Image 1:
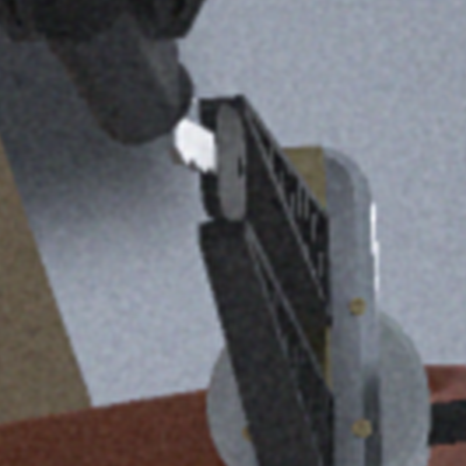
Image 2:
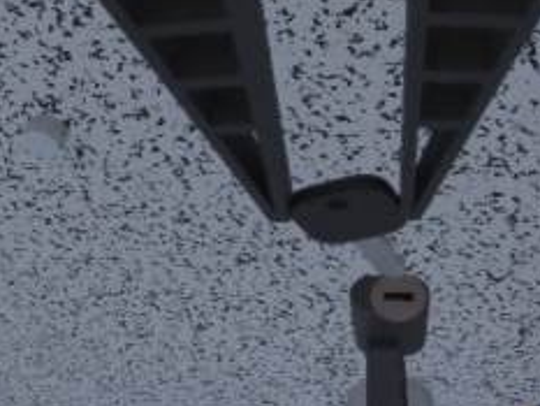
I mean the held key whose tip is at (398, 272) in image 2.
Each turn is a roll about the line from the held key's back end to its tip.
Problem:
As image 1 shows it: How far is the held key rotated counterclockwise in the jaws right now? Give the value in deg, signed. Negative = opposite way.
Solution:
-4

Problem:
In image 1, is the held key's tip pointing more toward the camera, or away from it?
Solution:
Toward
